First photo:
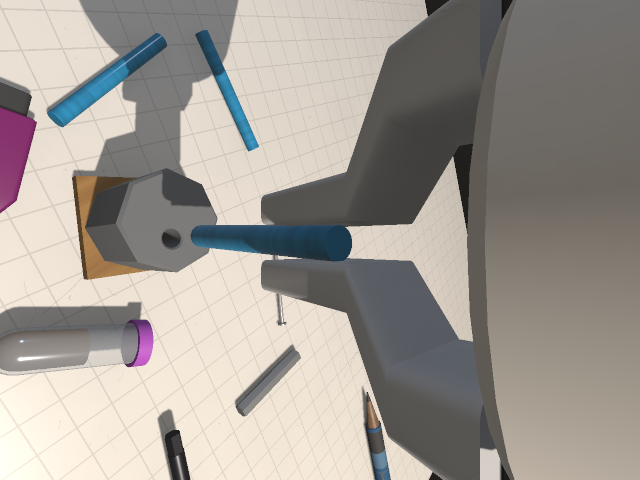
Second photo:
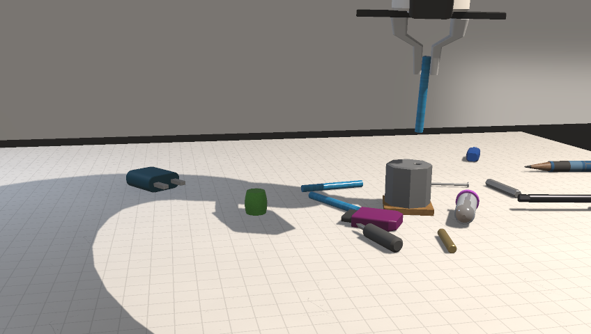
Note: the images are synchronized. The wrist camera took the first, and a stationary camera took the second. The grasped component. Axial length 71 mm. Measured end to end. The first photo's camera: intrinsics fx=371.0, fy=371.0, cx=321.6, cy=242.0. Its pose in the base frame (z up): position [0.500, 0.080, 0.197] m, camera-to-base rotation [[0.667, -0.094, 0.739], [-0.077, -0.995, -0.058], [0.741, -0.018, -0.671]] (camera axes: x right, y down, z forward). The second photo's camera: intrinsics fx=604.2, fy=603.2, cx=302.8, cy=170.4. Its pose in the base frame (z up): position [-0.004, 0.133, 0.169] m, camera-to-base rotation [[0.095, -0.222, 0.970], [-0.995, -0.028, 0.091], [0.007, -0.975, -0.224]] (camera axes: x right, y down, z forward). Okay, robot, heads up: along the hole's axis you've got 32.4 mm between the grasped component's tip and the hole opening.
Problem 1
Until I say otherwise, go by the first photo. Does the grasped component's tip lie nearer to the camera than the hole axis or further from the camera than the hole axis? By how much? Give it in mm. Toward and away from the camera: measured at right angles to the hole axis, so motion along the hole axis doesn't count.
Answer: Nearer, 5.2 mm
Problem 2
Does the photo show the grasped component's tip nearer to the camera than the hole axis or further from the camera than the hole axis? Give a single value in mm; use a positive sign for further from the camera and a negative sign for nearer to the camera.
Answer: -5.2
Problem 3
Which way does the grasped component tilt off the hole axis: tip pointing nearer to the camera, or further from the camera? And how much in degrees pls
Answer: Further, 7 degrees
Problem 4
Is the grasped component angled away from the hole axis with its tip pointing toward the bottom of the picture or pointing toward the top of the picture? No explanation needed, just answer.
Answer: Up
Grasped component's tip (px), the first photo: (201, 236)
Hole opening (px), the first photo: (172, 238)
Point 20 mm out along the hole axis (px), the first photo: (196, 236)
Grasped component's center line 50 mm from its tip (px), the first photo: (282, 240)
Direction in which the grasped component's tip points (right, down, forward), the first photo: [-0.65, -0.04, 0.76]
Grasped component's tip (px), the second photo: (418, 131)
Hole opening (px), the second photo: (417, 163)
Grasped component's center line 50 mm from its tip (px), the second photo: (424, 79)
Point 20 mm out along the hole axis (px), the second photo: (418, 143)
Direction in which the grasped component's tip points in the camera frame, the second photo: [-0.04, 0.94, 0.35]
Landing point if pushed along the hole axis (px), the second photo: (417, 164)
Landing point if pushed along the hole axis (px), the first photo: (160, 238)
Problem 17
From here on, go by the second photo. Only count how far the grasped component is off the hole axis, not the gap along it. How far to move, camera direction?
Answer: 5.2 mm away from the camera.
